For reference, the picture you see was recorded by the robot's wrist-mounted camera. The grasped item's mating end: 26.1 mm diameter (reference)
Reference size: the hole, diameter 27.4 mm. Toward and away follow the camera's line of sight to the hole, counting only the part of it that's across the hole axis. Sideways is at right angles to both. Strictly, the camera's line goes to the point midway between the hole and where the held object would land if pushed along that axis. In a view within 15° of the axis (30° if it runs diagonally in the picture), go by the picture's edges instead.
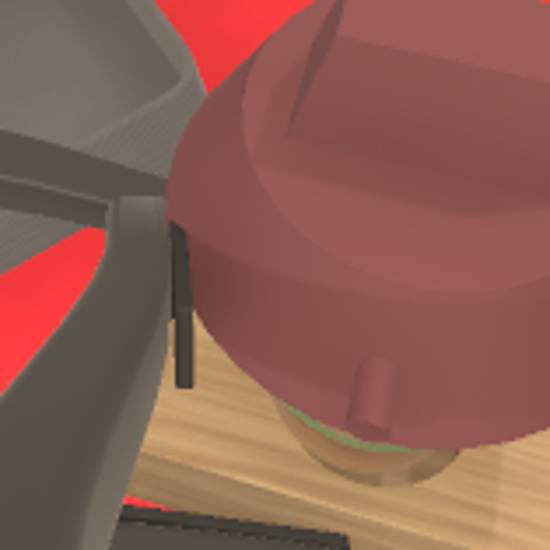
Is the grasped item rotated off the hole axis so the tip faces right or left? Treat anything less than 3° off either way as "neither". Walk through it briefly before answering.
Tip at (362, 384)
50 mm back along its center line: (414, 188)
If it were straight, that would be at (414, 188)
The difference has a component of 0.0 px right
At about 9.25 px/mm, that's 0.0 / 9.25 = 0.0 mm
Its back end leans asin(0.0 / 50) = 0° that way
=> neither
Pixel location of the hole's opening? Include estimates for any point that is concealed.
(376, 390)
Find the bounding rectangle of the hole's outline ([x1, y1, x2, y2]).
[279, 302, 475, 486]
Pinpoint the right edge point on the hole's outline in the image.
(473, 423)
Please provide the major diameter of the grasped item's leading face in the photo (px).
183 px
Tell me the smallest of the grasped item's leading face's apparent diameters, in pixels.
161 px
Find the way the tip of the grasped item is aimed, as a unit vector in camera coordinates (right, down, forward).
[0.01, 0.66, 0.75]
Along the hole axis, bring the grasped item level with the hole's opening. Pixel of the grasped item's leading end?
(361, 389)
